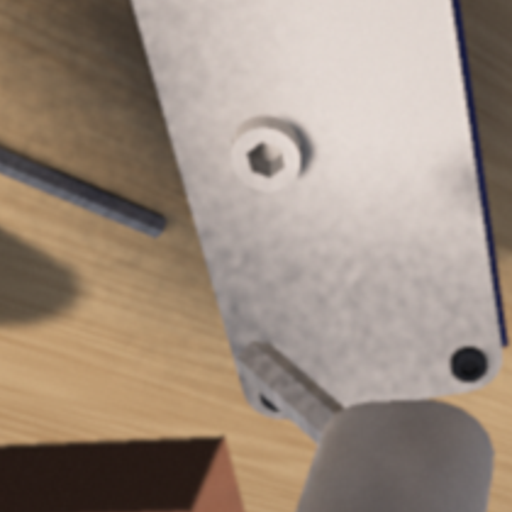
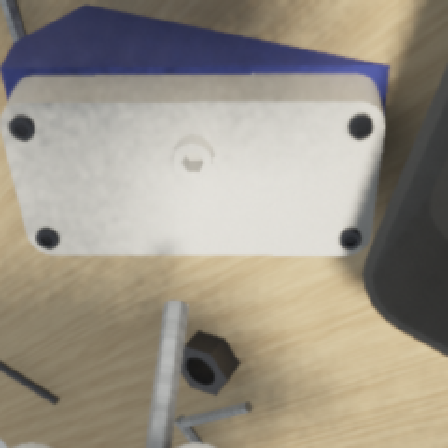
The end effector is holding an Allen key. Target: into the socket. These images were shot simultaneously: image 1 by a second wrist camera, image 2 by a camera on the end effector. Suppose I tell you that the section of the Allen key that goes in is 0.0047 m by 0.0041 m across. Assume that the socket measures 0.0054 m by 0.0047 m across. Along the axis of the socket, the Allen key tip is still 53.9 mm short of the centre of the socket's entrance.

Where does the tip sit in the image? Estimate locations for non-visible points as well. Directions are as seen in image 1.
(254, 357)
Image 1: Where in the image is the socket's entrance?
(265, 160)
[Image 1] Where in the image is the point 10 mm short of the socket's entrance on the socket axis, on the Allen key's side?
(264, 191)
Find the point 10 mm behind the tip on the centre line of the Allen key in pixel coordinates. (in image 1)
(302, 400)
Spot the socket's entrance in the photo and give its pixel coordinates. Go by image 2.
(192, 162)
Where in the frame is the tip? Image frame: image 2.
(176, 303)
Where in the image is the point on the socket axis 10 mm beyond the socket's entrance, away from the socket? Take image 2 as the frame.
(189, 184)
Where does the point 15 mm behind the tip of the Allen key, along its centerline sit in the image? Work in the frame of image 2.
(166, 379)
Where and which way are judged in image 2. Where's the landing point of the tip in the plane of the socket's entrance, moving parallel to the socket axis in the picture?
(196, 162)
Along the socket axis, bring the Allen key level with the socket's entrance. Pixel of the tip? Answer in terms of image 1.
(263, 154)
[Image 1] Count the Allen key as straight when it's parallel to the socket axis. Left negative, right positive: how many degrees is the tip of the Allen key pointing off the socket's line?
-30.2°
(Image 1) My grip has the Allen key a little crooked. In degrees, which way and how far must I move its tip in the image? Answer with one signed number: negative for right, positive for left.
-30.2°
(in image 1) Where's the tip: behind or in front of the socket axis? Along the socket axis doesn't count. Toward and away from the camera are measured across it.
in front
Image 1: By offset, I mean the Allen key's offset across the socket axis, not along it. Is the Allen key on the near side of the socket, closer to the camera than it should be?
Yes
